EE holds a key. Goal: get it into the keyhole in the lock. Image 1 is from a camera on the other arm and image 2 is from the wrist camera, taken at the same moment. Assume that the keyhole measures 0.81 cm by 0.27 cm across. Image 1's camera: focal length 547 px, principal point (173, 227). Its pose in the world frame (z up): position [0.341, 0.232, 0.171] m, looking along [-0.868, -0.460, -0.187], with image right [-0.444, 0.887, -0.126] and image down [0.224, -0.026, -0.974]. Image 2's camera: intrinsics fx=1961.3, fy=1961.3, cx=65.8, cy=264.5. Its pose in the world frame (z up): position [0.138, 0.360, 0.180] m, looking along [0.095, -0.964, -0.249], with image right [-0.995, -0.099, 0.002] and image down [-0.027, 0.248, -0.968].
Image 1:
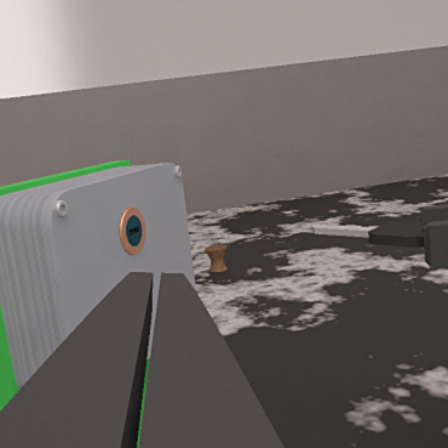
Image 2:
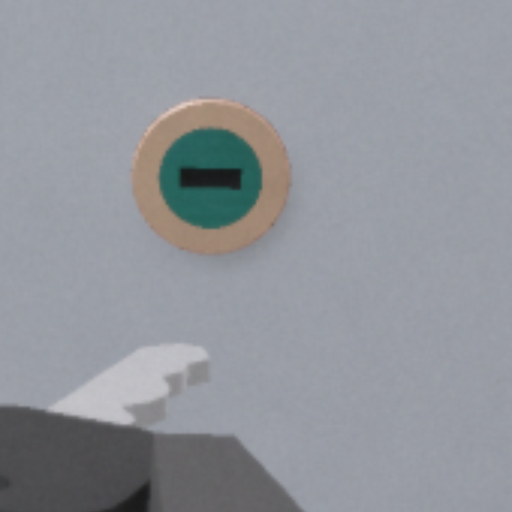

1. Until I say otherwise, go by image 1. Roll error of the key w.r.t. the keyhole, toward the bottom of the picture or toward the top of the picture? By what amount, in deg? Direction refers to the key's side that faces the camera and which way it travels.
Up, 1.5 deg
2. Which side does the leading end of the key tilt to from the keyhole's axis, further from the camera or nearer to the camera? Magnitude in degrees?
Further, 19.3 deg
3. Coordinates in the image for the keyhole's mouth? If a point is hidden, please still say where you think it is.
(134, 230)
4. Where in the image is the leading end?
(313, 228)
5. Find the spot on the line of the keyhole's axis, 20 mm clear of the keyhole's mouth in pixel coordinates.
(175, 229)
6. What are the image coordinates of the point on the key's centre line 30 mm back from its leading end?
(393, 232)
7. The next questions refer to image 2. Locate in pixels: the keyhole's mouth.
(210, 178)
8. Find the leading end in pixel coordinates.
(191, 356)
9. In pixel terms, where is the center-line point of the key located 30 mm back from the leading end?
(50, 455)
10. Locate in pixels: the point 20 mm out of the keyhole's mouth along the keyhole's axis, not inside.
(205, 212)
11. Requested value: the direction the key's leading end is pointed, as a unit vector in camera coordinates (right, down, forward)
[0.43, -0.22, 0.88]
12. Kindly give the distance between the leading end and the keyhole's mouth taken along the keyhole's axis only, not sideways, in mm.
76.7 mm
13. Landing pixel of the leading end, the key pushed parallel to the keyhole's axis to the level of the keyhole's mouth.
(213, 185)
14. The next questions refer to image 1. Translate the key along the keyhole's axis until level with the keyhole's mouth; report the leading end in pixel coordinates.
(134, 232)
